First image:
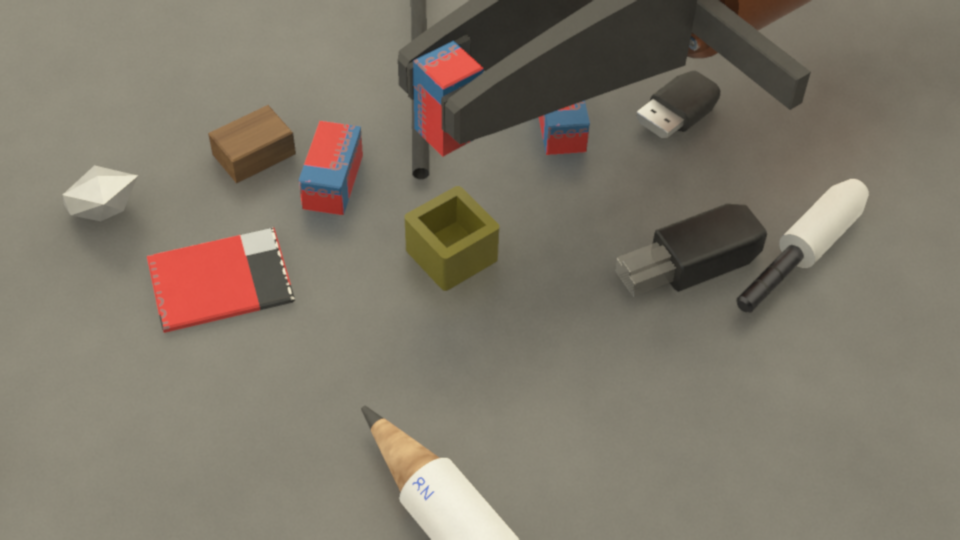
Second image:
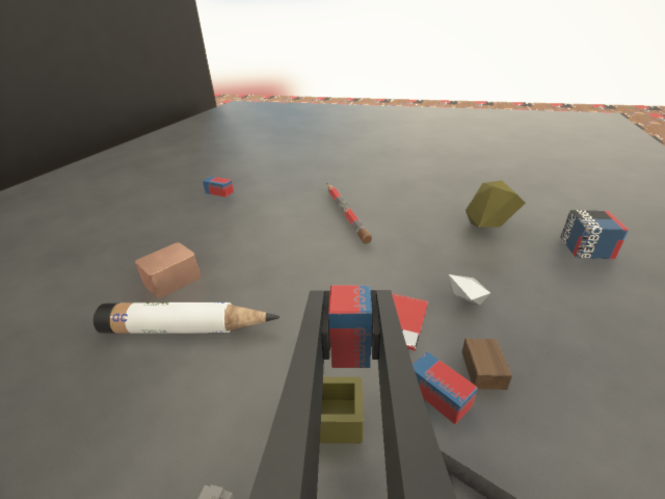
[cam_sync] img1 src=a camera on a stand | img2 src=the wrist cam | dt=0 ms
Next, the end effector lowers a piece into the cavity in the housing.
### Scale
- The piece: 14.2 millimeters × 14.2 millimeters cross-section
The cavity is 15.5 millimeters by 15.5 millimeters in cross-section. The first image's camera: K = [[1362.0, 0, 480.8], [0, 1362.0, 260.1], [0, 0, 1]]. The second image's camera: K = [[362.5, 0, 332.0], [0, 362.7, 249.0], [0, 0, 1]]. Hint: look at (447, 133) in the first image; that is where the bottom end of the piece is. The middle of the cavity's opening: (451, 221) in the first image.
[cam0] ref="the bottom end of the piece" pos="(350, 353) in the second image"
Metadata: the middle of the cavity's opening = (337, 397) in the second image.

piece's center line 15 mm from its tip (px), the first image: (448, 97)
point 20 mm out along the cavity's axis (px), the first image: (451, 178)
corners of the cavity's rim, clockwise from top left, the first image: (417, 217), (456, 195), (486, 225), (446, 248)
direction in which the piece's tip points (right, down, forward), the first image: [-0.02, 0.63, 0.78]
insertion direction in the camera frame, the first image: [-0.02, 0.62, 0.78]
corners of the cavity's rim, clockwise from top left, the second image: (321, 382), (354, 383), (355, 414), (318, 413)
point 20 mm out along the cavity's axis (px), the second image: (336, 368)
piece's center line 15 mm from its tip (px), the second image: (350, 325)
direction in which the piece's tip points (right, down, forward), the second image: [0.04, 0.83, 0.55]
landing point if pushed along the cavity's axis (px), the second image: (351, 404)
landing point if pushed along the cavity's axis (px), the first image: (447, 205)

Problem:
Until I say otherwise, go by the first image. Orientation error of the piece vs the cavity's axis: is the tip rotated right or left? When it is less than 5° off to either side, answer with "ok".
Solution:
ok

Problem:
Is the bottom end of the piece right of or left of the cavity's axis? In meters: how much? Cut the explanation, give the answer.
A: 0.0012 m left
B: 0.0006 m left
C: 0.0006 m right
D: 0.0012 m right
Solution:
A

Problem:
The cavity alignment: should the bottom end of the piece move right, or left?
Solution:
right

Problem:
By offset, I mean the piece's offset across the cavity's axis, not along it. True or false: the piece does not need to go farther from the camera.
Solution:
True

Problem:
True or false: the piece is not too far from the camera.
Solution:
False

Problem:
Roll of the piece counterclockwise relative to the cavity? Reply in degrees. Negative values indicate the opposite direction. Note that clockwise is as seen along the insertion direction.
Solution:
0
